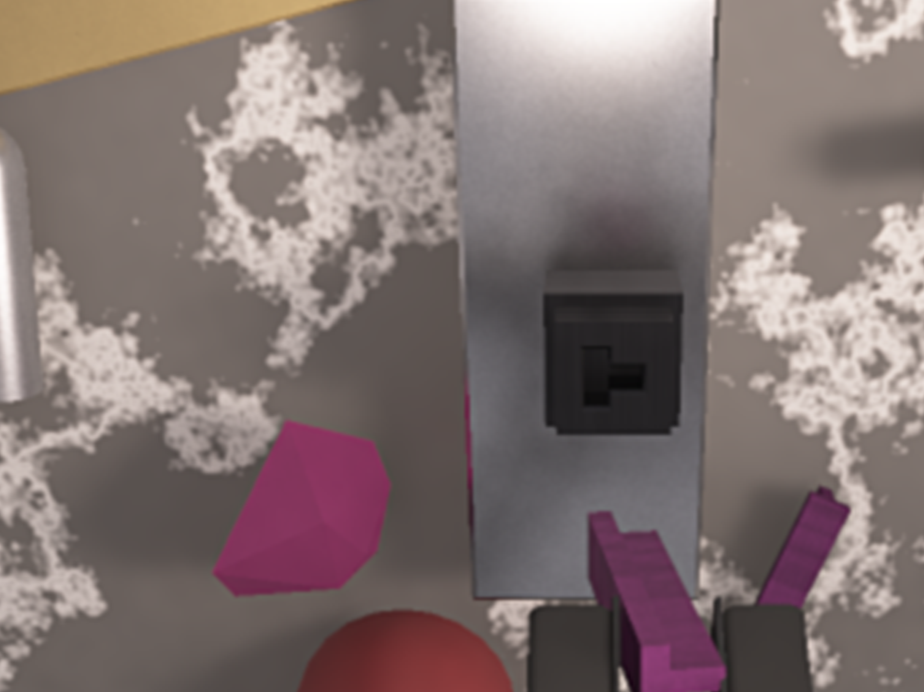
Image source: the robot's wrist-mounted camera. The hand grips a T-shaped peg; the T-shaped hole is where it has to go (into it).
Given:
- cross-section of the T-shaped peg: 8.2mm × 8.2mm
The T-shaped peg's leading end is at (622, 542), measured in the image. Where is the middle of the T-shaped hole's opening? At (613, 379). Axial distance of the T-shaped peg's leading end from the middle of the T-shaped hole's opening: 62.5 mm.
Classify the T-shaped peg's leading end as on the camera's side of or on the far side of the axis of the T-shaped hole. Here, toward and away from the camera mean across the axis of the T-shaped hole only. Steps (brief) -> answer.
Tip at (622, 542), T-shaped hole at (613, 379)
Gap along the axis ≈ 62.5 mm
Pushed straight in, it lands at (614, 385)
Its miss has a component of 6.6 px away from the camera
Scale that way ≈ 6.26 px/mm
Offset = 6.6 / 6.26 = 1.1 mm
Final answer: Far side

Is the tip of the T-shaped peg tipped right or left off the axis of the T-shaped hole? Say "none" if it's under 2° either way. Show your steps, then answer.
Tip at (622, 542)
30 mm back along its center line: (673, 661)
If it were straight, that would be at (627, 661)
The difference has a component of 46.3 px right
At about 10.16 px/mm, that's 46.3 / 10.16 = 4.6 mm
Its rear end leans asin(4.6 / 30) = 9° that way, so its tip points left
Final answer: Left

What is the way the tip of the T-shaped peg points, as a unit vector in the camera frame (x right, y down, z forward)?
[-0.15, -0.43, 0.89]

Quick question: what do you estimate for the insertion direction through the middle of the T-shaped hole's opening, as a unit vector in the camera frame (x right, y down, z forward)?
[0.00, -0.43, 0.90]
